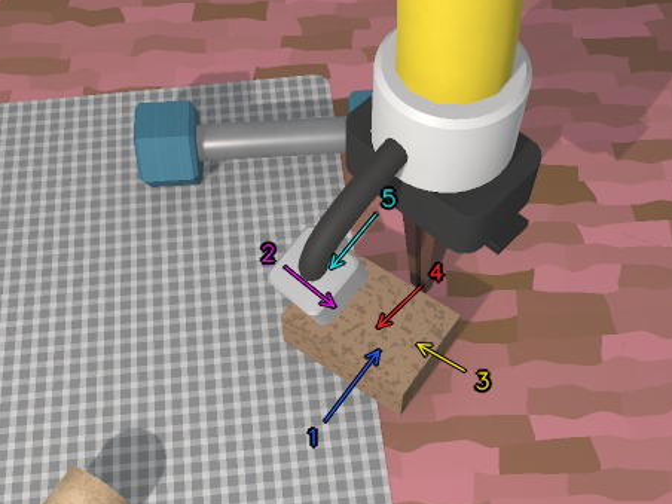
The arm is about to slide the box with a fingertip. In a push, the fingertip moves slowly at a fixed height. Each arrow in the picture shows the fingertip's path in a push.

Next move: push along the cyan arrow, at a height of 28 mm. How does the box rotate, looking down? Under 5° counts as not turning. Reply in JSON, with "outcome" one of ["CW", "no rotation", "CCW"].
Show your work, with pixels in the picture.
The push goes from (375, 214) to (331, 267).
In the picture, it goes mostly down.
The center of mass is at (369, 328). Projected to the push's height, it's at (370, 318).
The push's line passes left of the center of mass.
Pushing down, left of the center of mass, turns it counterclockwise.
Answer: {"outcome": "CCW"}
